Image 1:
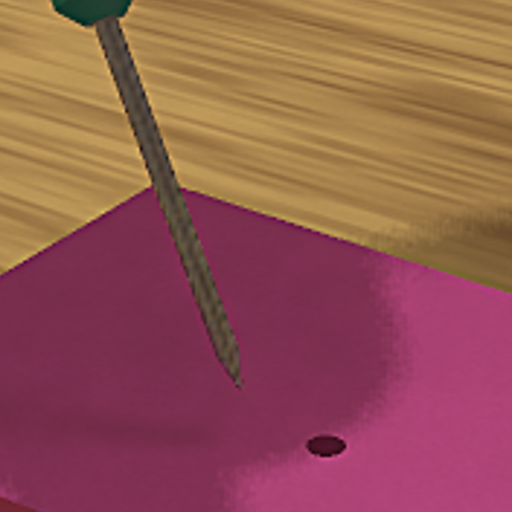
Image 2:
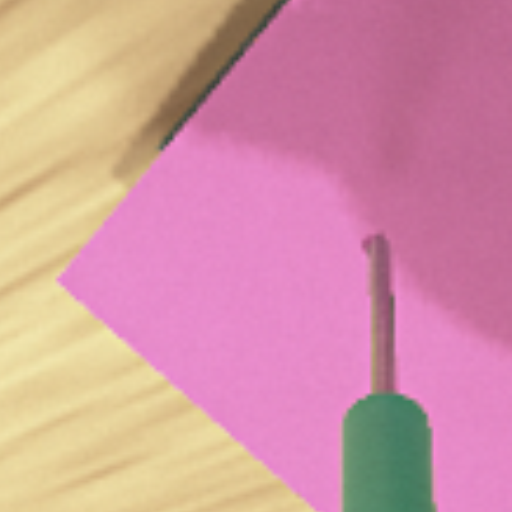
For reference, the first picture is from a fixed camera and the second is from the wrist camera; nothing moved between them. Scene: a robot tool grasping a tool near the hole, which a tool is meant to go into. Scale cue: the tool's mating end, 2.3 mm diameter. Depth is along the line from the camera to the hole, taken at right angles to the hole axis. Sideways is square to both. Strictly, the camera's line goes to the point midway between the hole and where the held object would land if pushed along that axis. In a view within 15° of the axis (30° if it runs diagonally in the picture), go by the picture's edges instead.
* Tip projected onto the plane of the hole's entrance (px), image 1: [244, 430]
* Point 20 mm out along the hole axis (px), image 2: [285, 376]
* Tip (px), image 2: [379, 233]
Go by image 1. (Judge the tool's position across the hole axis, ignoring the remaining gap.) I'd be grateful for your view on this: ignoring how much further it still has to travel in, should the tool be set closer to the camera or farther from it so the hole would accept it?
closer
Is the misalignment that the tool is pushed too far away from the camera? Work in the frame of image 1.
Yes
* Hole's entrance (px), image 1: [326, 445]
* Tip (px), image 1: [241, 389]
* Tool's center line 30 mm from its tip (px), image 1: [126, 79]
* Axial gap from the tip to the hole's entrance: 5 mm
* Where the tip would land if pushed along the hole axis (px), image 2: [400, 205]
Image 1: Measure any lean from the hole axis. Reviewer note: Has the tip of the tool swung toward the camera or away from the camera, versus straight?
The tip has swung 30.5° toward the camera.
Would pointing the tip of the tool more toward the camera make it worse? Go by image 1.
Yes
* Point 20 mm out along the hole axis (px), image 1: [319, 259]
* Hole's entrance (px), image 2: [377, 250]
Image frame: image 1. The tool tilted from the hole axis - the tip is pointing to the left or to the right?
Right
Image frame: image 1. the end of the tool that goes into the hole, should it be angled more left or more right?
left
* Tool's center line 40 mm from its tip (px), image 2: [386, 446]
